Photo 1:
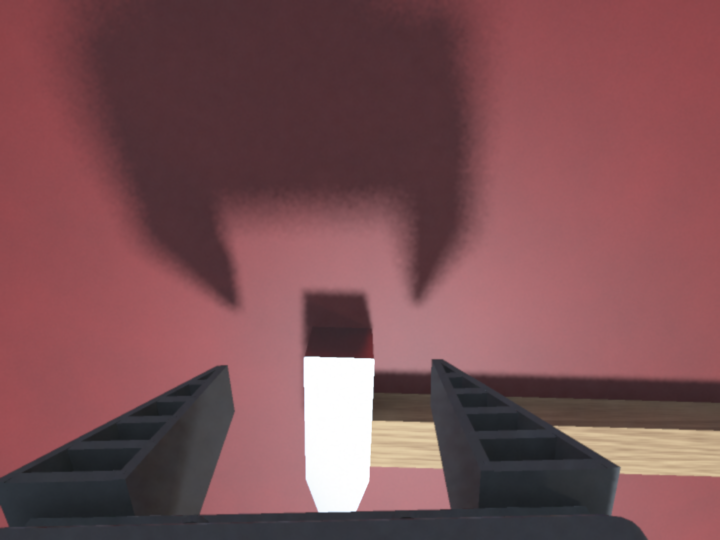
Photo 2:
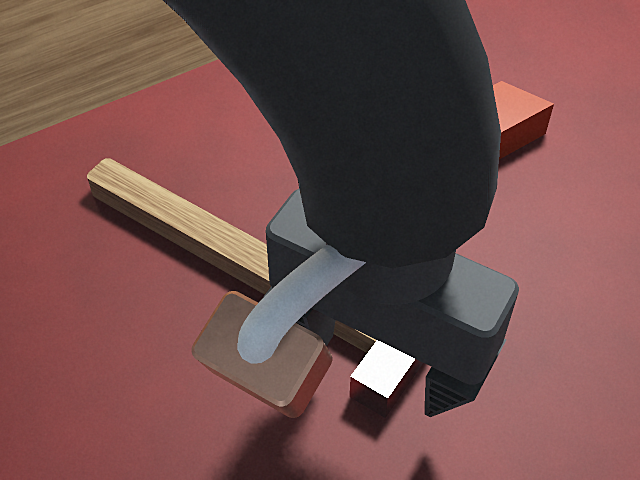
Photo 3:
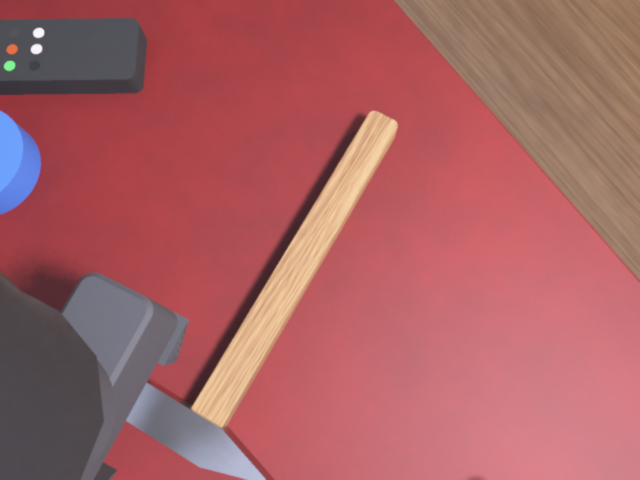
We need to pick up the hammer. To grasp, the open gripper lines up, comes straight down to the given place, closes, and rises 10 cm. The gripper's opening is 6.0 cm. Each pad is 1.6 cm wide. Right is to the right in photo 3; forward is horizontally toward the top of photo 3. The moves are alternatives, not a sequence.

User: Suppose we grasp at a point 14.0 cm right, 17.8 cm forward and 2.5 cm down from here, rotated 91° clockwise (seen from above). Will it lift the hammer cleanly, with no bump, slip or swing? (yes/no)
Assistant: no

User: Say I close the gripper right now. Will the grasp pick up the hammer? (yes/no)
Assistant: no
